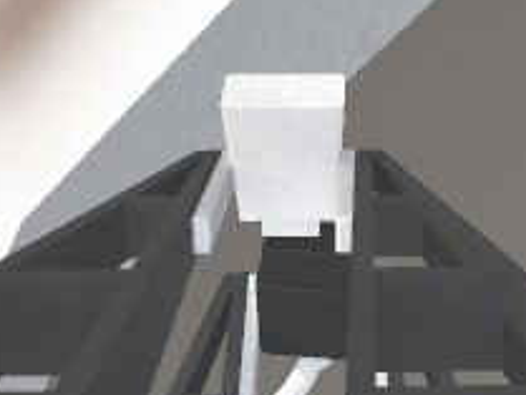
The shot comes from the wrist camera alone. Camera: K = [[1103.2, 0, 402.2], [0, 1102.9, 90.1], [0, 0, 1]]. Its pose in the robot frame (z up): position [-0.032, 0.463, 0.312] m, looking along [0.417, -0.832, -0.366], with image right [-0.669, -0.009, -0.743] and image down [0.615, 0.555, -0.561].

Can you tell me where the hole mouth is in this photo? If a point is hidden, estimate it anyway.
(312, 236)

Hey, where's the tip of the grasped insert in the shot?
(291, 232)

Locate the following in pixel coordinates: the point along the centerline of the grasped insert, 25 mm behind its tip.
(285, 111)

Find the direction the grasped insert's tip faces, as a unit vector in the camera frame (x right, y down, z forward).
[-0.01, 0.83, 0.55]

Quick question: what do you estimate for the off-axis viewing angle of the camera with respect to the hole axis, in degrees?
49°

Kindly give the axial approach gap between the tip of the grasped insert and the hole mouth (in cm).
0.08 cm

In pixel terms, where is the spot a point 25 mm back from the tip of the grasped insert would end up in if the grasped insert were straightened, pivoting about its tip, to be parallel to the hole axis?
(285, 112)

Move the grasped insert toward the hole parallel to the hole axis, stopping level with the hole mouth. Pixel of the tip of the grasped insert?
(291, 236)

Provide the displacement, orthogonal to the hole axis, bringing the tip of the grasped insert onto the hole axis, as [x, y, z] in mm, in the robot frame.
[-2.4, -0.1, -2.7]

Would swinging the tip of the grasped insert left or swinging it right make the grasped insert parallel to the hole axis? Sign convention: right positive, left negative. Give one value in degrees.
0

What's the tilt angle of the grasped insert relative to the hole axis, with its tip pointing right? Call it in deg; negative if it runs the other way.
0

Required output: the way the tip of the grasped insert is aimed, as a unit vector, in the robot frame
[0.75, 0.00, -0.66]

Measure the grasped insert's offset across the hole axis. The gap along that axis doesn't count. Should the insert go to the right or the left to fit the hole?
It should go to the right.

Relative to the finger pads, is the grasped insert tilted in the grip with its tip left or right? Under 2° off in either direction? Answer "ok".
ok
